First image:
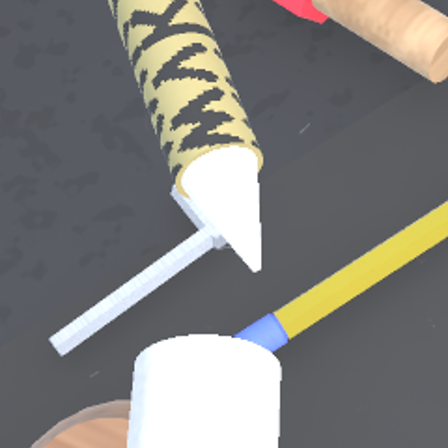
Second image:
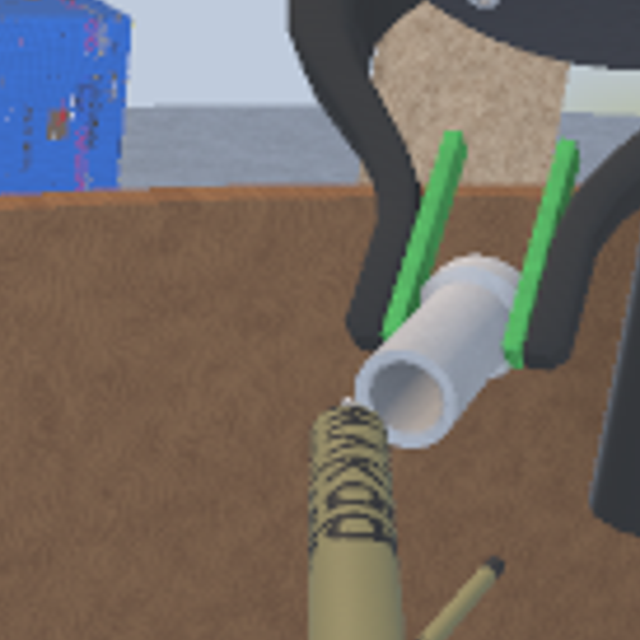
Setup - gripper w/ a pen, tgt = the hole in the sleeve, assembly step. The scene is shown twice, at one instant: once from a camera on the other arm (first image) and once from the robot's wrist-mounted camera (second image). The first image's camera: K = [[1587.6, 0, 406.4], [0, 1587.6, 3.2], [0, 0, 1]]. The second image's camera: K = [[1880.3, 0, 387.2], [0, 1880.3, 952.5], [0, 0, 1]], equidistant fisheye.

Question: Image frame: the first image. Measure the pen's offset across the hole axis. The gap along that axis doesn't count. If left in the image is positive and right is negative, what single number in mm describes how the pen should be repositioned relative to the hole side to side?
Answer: +3.6 mm
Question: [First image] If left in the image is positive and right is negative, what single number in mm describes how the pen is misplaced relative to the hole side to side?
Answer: -3.6 mm
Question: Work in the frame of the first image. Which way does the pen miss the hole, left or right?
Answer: right
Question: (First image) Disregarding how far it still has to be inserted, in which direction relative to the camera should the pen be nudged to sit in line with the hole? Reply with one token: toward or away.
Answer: away
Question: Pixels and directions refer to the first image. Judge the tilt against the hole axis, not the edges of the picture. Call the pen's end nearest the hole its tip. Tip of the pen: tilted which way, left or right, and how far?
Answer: 21° to the right
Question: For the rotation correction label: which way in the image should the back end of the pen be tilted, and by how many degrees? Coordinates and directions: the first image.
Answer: Right, 21°
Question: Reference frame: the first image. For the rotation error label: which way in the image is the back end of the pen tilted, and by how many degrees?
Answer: Left, 21°
